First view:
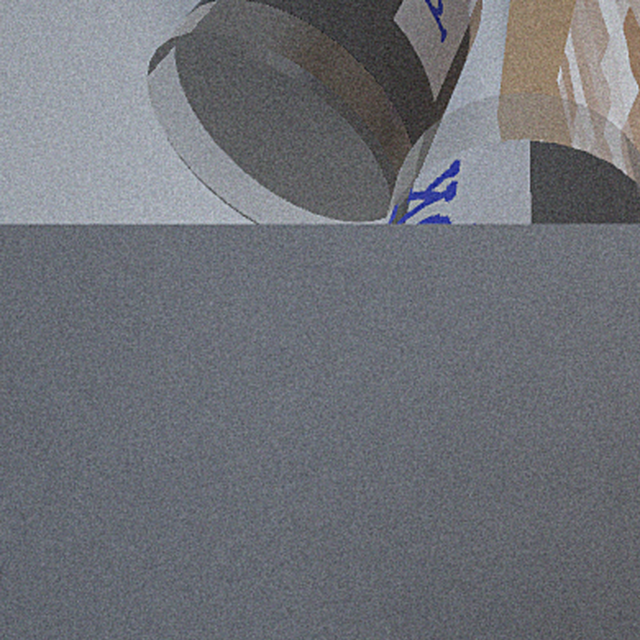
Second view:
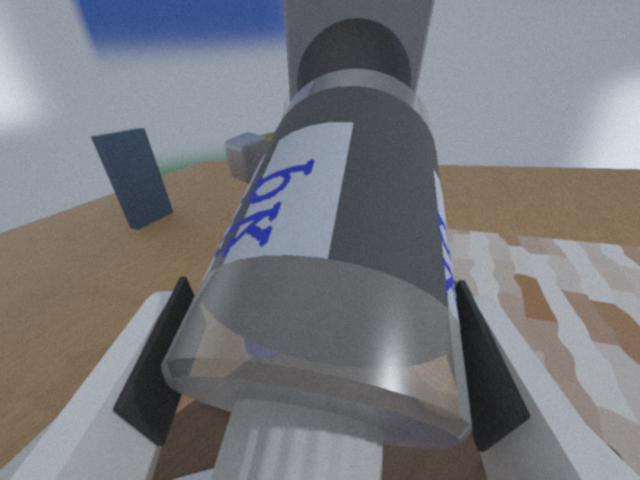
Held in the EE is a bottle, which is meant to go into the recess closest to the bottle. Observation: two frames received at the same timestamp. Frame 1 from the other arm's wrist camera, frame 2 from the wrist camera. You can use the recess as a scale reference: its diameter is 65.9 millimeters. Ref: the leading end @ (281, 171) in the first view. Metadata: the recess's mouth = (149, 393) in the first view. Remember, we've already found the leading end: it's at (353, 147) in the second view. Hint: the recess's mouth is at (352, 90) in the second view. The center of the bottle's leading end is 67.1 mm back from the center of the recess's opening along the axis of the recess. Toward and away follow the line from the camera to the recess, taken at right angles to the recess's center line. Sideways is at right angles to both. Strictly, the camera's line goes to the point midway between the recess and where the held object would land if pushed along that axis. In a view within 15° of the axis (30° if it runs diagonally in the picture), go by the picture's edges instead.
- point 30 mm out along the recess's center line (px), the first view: (212, 280)
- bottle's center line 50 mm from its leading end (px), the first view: (349, 58)
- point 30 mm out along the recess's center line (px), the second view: (357, 105)
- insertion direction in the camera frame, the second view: [0.02, -0.65, 0.76]
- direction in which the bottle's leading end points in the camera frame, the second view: [0.17, -0.77, 0.61]
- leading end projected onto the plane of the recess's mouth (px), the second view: (345, 101)
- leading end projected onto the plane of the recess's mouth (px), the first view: (169, 380)
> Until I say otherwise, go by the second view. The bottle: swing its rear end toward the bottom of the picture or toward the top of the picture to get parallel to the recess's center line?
up
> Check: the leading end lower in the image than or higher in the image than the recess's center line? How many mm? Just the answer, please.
lower, 6 mm
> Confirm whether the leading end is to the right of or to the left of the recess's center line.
left
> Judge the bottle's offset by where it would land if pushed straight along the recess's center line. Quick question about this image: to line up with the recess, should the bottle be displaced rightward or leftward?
It should be displaced rightward.
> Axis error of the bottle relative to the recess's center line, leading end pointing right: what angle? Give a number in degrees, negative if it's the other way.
+9.0
